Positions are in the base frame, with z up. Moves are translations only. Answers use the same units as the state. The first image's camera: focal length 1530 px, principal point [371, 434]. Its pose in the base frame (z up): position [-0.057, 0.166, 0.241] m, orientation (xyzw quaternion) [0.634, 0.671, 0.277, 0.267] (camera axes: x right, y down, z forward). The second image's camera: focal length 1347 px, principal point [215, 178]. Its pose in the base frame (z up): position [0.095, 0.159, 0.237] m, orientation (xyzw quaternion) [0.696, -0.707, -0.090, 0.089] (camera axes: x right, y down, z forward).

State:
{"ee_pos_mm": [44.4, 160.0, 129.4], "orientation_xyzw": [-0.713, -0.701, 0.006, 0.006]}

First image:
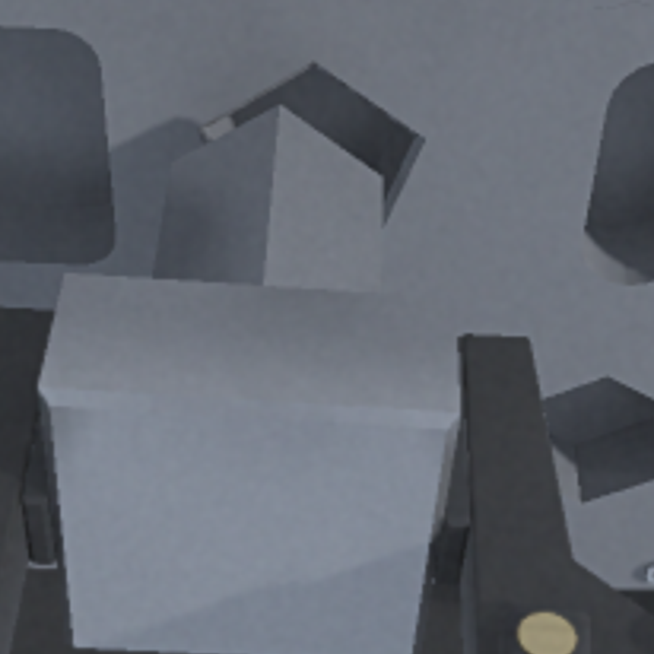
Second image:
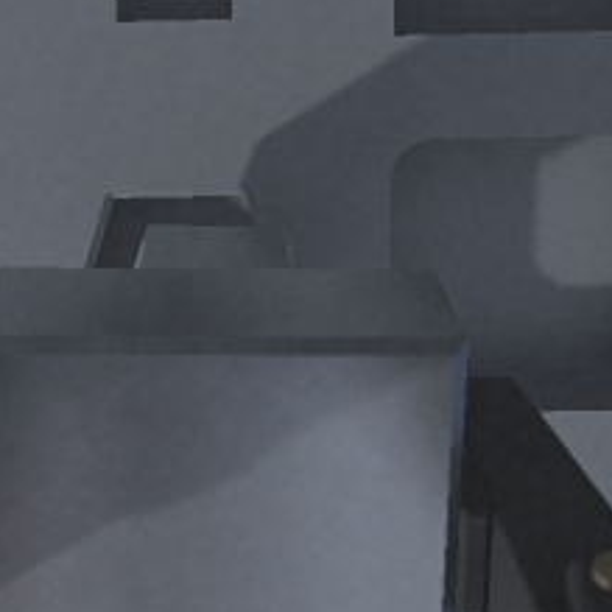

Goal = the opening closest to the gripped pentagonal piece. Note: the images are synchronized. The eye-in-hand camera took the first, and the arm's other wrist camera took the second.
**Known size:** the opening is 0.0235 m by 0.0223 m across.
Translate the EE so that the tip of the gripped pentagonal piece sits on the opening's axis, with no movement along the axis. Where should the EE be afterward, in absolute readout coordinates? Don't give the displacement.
[45.1, 163.6, 129.4]

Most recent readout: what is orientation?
[-0.713, -0.701, 0.006, 0.006]

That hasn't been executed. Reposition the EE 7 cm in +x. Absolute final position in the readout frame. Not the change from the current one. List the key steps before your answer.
Now at [44.4, 160.0, 129.4]
Move by [70.0, 0.0, 0.0]
x: 44.4 + 70.0 = 114.4
y: 160.0 + 0.0 = 160.0
z: 129.4 + 0.0 = 129.4
Answer: [114.4, 160.0, 129.4]
